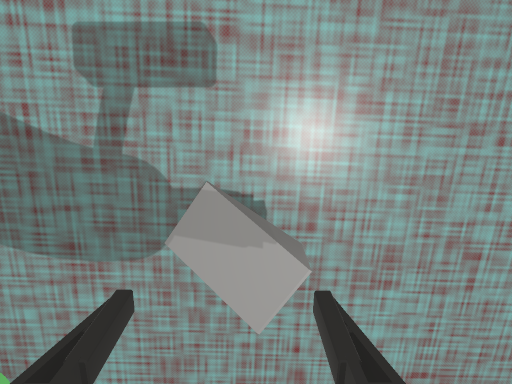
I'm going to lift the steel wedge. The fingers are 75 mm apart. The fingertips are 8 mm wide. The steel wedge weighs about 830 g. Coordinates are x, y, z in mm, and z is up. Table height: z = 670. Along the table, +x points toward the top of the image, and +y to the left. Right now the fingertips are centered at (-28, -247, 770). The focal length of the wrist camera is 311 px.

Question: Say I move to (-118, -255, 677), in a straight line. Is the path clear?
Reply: Yes

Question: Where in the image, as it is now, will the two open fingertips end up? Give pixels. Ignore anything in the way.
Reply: (199, 329) and (295, 329)

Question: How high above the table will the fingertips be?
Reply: 7 mm
